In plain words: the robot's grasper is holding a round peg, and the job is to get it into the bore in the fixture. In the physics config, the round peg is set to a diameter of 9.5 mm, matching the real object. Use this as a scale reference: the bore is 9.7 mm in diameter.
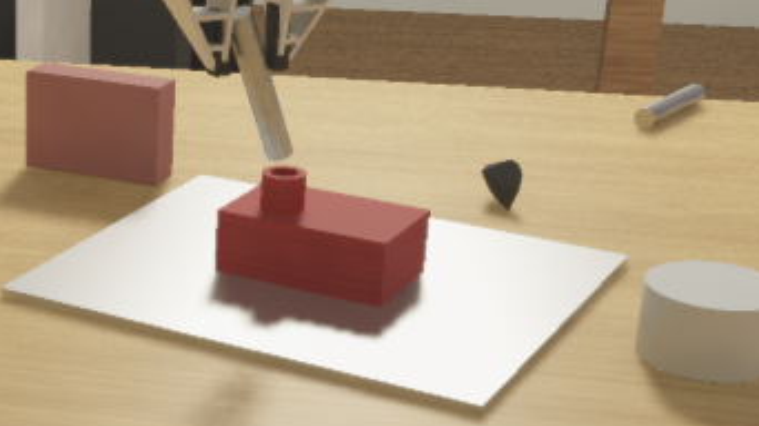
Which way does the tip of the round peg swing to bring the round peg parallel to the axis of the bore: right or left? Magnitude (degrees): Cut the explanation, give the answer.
18 deg left

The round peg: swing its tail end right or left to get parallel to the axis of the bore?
Right

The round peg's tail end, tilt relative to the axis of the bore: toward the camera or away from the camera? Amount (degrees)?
12 deg toward

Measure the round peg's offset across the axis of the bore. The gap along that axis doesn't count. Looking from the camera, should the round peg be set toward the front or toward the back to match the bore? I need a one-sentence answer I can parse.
It should be set toward the back.

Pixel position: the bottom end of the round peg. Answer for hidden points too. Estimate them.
(280, 153)

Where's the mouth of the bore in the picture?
(284, 172)

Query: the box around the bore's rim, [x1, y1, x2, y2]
[270, 167, 298, 176]

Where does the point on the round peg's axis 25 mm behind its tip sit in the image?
(261, 91)

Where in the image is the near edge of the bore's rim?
(284, 176)

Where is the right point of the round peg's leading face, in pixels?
(293, 150)

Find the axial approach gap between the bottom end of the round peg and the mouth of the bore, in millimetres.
10.4

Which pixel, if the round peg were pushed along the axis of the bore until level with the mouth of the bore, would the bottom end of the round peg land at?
(278, 182)
